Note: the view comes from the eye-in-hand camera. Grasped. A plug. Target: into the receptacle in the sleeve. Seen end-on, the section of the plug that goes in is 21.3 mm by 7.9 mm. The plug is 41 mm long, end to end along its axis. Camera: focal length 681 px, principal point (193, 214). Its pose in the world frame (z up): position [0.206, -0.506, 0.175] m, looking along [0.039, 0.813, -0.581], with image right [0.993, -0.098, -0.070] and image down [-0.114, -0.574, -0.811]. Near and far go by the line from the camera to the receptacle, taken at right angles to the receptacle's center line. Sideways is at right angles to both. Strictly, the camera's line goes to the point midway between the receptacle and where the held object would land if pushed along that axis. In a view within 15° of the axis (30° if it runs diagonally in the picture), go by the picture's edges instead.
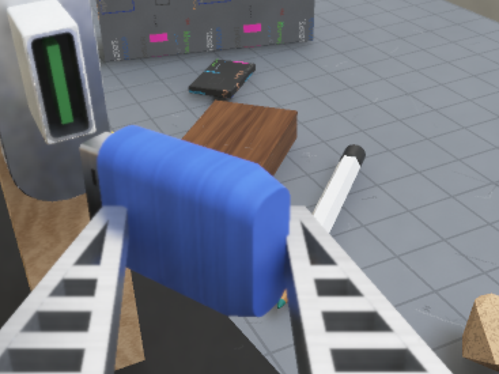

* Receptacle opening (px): (61, 87)
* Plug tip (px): (99, 185)
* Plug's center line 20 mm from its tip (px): (175, 215)
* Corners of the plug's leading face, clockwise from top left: (77, 144), (108, 129), (119, 222), (91, 239)
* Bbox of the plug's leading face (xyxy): [77, 129, 119, 239]
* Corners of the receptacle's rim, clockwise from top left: (29, 39), (72, 30), (90, 129), (51, 139)
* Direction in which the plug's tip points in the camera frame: [-0.77, -0.30, 0.56]
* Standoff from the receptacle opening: 14.9 mm
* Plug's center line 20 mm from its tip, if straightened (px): (130, 240)
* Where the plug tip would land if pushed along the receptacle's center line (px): (80, 152)

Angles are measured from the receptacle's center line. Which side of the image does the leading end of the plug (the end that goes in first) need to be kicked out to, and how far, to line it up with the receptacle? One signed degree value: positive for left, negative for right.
-27°

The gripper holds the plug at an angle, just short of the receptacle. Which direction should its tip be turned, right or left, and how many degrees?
Right, 27 degrees

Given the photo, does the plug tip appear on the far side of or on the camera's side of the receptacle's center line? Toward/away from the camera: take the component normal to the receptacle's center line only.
Far side

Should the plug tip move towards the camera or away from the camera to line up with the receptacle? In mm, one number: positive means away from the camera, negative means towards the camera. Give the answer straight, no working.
-15.4

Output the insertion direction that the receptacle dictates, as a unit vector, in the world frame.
[-0.29, 0.96, 0.00]

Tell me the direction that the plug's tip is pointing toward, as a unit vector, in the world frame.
[-0.71, 0.71, -0.03]

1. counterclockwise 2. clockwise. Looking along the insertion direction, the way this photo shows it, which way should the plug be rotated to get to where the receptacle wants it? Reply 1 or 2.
1

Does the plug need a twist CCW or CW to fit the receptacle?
It needs a 4° twist CCW.
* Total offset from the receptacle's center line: 15.8 mm
